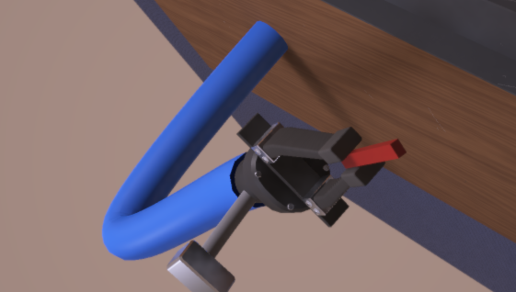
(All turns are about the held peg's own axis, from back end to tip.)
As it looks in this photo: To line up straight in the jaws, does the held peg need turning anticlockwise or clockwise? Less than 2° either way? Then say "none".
Anticlockwise
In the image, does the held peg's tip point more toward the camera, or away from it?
Toward
